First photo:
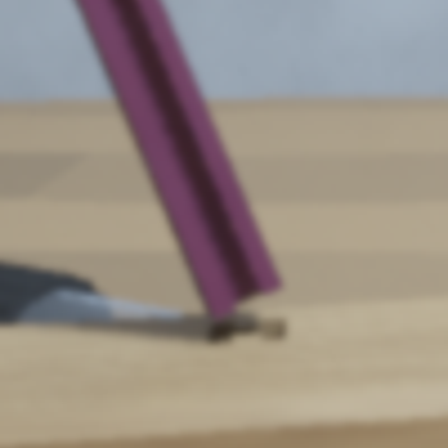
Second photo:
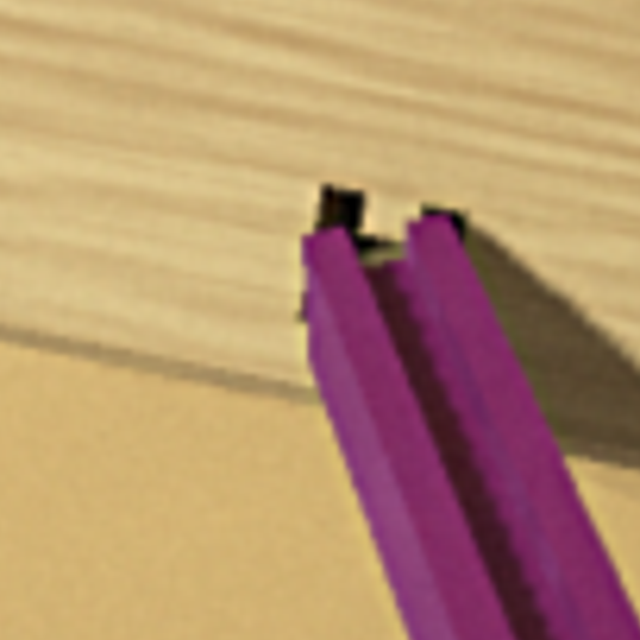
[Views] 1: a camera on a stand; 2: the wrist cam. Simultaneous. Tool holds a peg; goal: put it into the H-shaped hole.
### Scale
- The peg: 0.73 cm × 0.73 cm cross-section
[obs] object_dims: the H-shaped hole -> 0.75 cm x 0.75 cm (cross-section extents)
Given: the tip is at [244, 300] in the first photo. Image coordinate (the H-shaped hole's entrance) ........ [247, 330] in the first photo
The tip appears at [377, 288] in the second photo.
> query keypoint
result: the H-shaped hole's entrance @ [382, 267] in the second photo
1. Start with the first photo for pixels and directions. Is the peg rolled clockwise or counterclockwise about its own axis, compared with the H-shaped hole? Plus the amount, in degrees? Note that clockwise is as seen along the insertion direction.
13 deg counterclockwise

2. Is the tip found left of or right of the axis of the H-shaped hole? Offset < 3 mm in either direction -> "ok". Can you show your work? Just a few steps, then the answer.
Tip at [244, 300], H-shaped hole at [247, 330]
Gap along the axis ≈ 3.0 mm
Pushed straight in, it lands at [246, 330]
Its miss has a component of 0.5 px left
Scale that way ≈ 10.33 px/mm
Offset = 0.5 / 10.33 = 0.0 mm
Answer: ok

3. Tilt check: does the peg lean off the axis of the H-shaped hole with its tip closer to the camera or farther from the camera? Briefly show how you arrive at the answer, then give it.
If it were straight, the peg would be seen about 74° from end-on
It's seen about 82° from end-on
Its tail end leans 82 - 74 = 8° farther from the camera, so its tip points closer to the camera
Answer: closer

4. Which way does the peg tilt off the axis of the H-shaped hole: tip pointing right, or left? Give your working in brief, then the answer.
Tip at [244, 300]
20 mm back along its center line: [163, 109]
If it were straight, that would be at [230, 96]
The difference has a component of 67.8 px left
At about 10.35 px/mm, that's 67.8 / 10.35 = 6.6 mm
Its tail end leans asin(6.6 / 20) = 19° that way, so its tip points right
Answer: right
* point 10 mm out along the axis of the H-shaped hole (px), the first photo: [240, 228]
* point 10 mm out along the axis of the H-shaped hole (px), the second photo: [359, 342]
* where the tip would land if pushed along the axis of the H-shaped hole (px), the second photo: [383, 267]

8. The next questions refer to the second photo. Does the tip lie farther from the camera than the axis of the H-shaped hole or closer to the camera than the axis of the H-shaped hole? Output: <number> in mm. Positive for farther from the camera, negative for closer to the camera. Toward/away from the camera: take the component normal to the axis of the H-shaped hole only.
0.0
